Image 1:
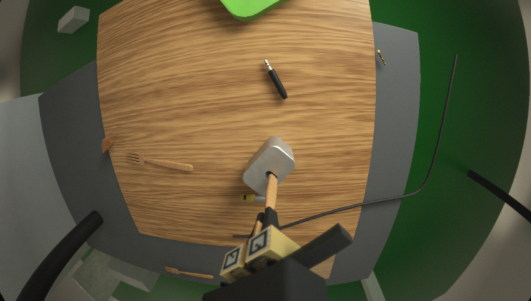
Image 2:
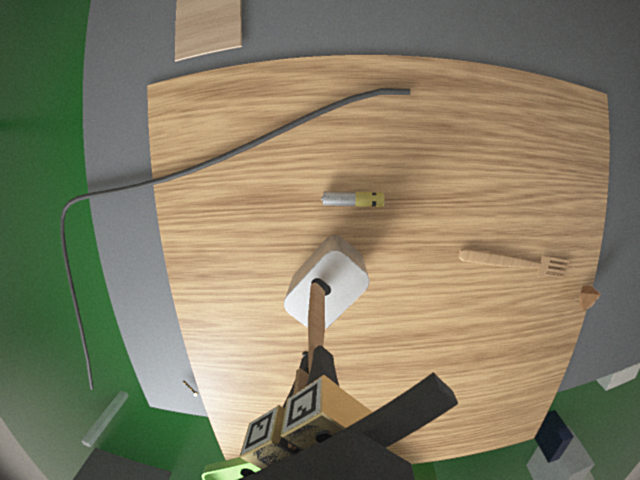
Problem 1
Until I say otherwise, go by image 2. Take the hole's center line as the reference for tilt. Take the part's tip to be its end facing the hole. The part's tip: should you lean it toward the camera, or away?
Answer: away
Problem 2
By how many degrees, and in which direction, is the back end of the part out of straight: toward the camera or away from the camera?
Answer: 3°, away from the camera
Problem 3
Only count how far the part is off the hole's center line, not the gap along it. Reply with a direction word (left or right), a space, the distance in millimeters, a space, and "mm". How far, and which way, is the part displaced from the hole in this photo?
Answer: left 2 mm
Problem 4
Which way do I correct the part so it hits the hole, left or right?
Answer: right
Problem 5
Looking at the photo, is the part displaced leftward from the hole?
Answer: Yes
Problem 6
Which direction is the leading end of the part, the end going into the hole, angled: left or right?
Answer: left
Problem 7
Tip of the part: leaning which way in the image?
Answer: Left
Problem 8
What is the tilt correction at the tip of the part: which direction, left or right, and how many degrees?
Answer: Right, 2°
